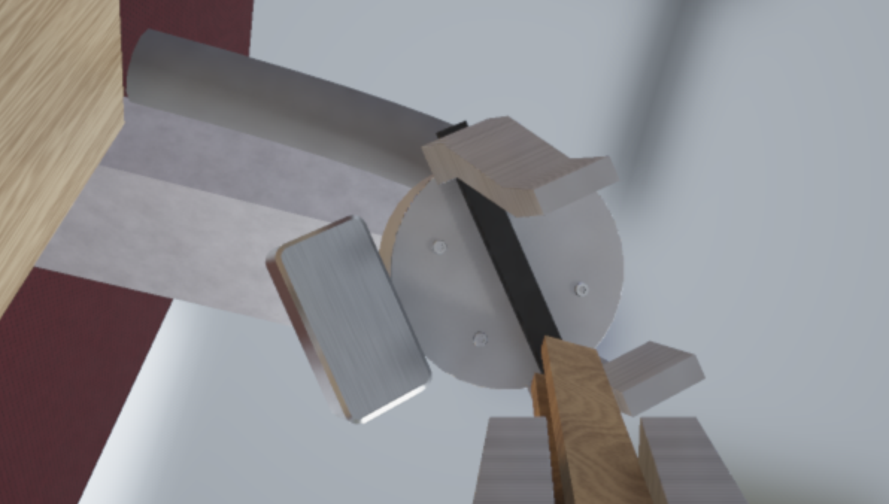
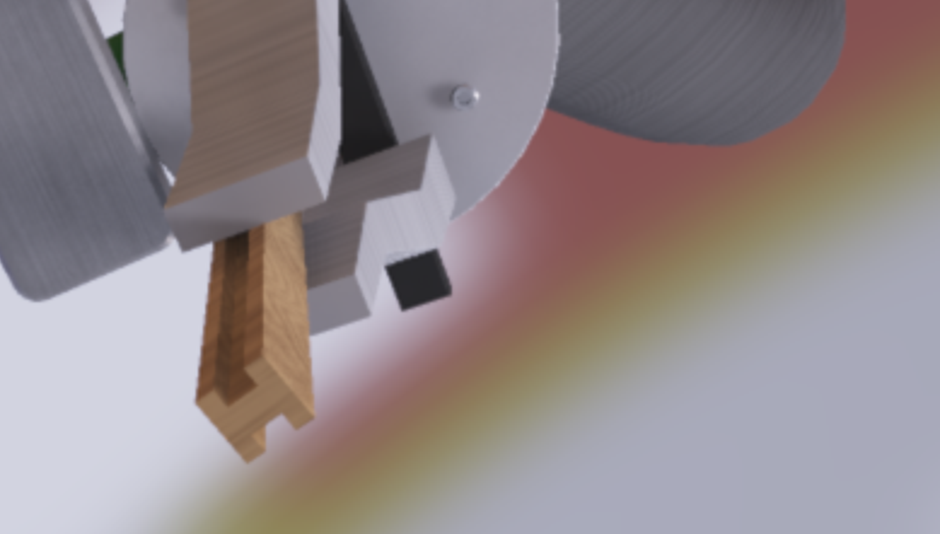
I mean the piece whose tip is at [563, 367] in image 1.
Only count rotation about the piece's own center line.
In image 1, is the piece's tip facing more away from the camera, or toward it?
away
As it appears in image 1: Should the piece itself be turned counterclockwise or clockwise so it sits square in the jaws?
counterclockwise
